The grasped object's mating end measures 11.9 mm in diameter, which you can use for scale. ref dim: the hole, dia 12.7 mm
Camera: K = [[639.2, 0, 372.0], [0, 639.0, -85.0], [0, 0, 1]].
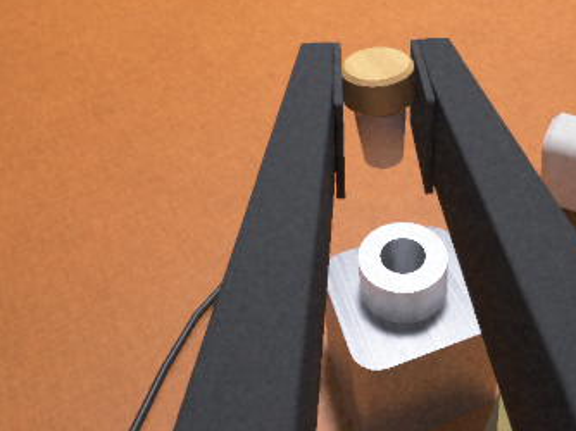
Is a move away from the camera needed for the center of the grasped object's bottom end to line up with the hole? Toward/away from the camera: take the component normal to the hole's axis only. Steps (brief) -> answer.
Tip at (383, 155), hole at (402, 255)
Gap along the axis ≈ 42.8 mm
Pushed straight in, it lands at (388, 301)
Its miss has a component of 45.9 px towards the camera
Scale that way ≈ 3.09 px/mm
Offset = 45.9 / 3.09 = 14.9 mm
=> yes
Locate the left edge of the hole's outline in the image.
(379, 255)
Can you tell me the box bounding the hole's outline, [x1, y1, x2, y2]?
[379, 237, 425, 274]
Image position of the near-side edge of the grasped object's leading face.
(383, 168)
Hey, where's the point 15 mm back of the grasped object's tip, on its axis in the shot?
(379, 99)
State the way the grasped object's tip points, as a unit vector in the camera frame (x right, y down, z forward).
[0.07, 0.96, 0.27]
